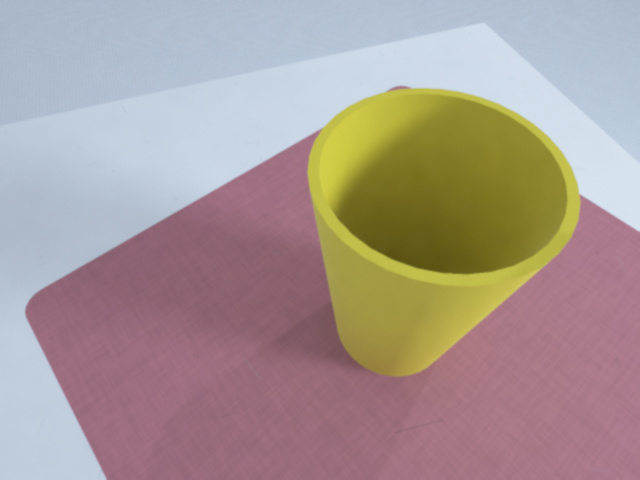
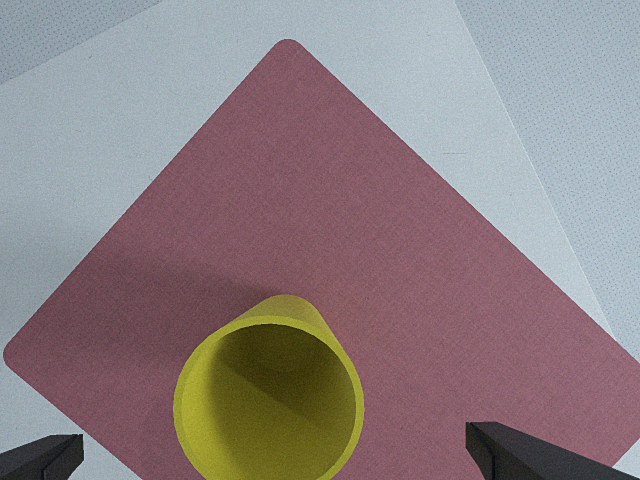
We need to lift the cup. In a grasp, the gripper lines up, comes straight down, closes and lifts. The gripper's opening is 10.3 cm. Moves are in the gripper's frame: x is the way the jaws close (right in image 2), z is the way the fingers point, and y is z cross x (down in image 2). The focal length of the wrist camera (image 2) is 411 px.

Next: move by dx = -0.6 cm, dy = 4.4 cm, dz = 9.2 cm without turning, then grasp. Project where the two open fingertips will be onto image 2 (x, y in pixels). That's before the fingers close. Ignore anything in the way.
[177, 429] and [384, 423]

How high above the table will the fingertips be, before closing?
8.2 cm

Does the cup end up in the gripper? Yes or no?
Yes

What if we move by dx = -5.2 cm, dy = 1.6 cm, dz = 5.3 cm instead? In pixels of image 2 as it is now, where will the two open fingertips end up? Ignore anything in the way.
[25, 415] and [286, 408]

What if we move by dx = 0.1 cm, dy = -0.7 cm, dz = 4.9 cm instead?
[156, 358] and [421, 351]

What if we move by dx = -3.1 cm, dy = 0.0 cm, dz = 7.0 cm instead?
[100, 359] and [336, 353]

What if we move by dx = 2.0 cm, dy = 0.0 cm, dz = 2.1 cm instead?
[182, 408] and [501, 399]
